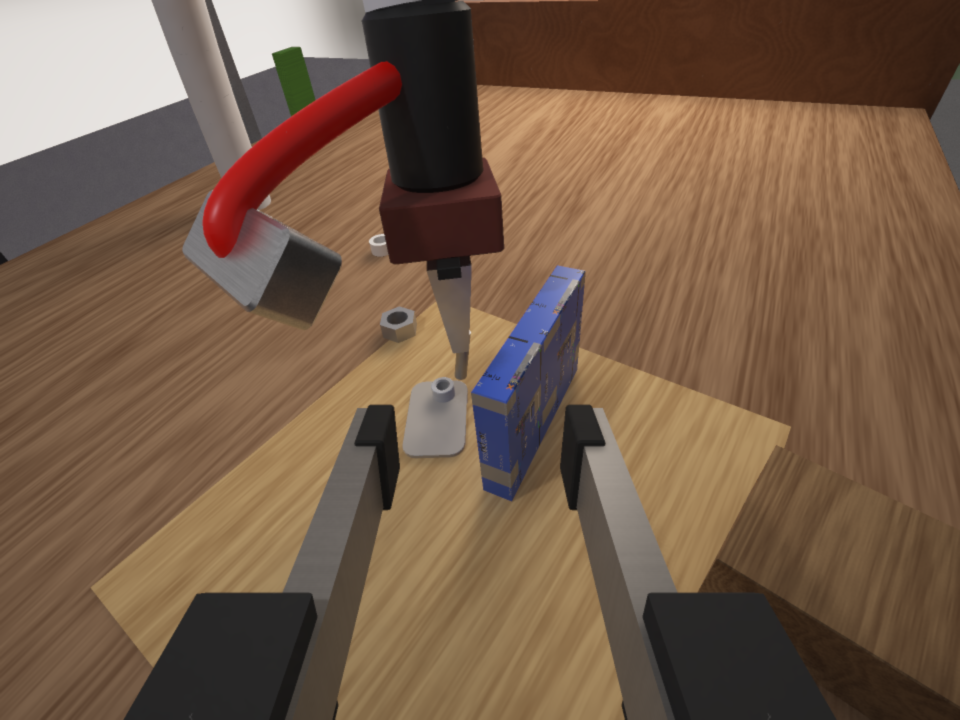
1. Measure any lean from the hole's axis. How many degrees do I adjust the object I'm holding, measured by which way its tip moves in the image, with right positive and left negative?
10°
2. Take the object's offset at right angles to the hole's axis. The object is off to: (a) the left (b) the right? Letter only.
b
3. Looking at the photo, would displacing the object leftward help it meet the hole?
Yes
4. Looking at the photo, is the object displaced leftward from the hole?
No
